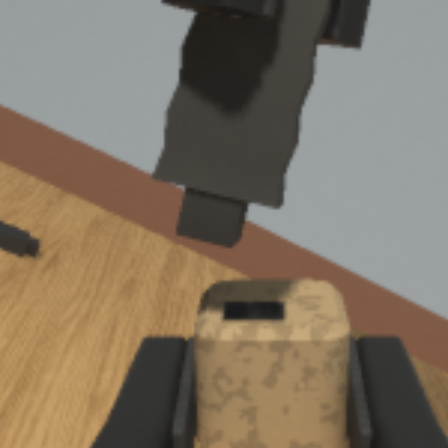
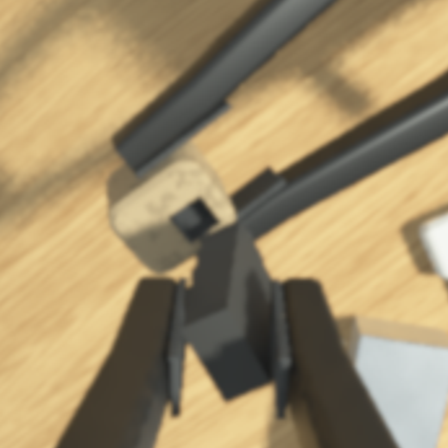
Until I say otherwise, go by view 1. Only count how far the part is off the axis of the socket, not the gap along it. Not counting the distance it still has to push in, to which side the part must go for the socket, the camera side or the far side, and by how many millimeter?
To the far side, 5.8 mm.

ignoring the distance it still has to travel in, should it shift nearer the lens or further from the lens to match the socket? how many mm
further from the lens, 5.8 mm

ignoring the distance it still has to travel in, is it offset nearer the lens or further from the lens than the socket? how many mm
nearer the lens, 5.8 mm

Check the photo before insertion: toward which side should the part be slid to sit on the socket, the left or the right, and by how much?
The right, 6.8 mm

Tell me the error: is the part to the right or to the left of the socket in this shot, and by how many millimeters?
To the left, 6.8 millimeters

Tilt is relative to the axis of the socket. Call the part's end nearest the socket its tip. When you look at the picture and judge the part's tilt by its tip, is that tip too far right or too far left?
The tip is too far left.

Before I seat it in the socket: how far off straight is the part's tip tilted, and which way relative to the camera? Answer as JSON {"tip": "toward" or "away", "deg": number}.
{"tip": "toward", "deg": 6}

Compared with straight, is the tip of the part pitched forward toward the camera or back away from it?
The tip is pitched forward toward the camera.
